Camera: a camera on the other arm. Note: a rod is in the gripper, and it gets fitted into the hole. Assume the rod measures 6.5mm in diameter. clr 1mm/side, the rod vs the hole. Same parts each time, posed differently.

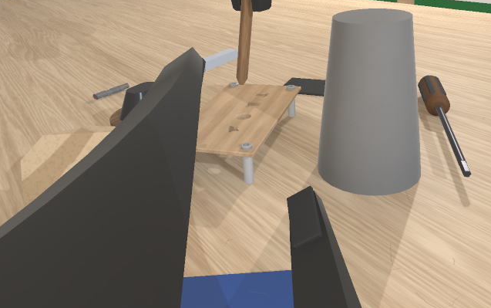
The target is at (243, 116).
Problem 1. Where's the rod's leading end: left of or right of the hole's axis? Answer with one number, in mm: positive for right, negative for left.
0.5
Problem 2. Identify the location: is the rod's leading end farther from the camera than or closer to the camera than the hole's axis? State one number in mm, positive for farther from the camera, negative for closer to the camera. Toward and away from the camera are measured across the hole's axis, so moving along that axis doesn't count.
-1.9
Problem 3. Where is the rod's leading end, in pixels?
(241, 83)
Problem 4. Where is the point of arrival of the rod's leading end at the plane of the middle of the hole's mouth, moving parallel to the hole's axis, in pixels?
(244, 117)
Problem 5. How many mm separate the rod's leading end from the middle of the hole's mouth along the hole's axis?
20.5 mm

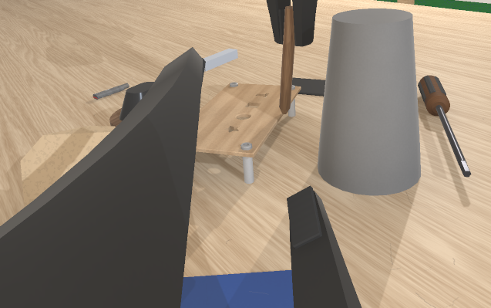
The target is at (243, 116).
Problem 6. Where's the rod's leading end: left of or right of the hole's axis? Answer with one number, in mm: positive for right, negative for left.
23.9
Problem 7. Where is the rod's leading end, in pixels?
(284, 113)
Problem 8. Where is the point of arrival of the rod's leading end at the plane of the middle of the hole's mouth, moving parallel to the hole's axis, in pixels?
(284, 113)
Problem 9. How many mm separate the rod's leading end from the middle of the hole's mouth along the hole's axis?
0.3 mm

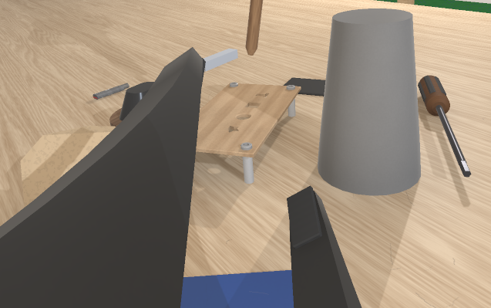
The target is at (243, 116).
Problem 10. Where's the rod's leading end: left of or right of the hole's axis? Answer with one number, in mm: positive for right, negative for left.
6.7
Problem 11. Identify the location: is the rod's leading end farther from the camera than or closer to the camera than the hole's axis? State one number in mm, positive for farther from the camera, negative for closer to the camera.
-9.2
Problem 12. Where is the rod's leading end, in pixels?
(250, 54)
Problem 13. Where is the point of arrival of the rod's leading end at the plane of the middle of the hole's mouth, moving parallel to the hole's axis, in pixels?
(255, 121)
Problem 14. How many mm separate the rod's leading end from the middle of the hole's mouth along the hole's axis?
39.0 mm

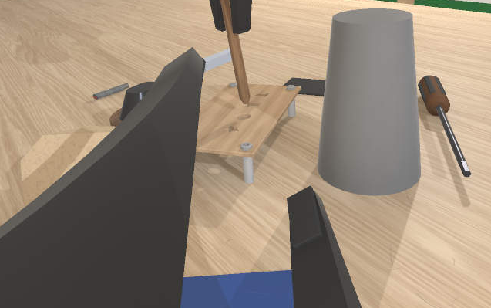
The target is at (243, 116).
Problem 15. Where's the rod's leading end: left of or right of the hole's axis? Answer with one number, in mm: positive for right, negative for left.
2.3
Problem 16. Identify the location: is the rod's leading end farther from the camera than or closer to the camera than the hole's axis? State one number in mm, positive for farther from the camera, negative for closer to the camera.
1.8
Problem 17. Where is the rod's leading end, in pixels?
(246, 103)
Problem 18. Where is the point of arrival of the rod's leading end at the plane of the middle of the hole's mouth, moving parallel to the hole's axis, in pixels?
(247, 114)
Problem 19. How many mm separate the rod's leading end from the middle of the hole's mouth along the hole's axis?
7.0 mm

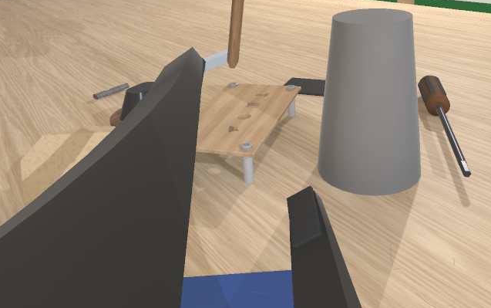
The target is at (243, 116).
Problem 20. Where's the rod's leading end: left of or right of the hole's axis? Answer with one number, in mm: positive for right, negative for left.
-4.0
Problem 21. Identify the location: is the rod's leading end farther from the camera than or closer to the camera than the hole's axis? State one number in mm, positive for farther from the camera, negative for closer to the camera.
-3.2
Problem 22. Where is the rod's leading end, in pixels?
(232, 67)
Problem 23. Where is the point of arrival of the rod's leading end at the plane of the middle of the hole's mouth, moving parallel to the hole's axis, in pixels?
(236, 119)
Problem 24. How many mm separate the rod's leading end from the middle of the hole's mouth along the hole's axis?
30.8 mm

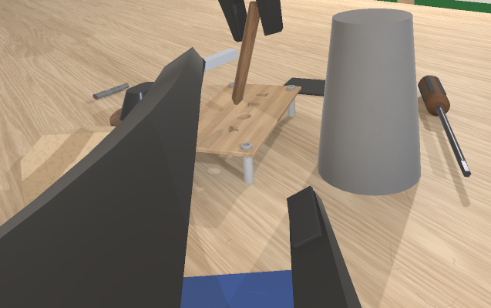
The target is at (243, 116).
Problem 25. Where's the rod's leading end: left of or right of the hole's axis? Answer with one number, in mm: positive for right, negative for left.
-3.4
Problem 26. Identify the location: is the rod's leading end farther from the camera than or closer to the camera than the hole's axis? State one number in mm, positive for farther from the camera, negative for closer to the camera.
-2.4
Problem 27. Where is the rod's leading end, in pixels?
(236, 103)
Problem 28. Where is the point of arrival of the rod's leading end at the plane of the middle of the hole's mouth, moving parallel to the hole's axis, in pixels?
(237, 118)
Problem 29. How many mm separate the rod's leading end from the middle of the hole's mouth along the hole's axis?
9.4 mm
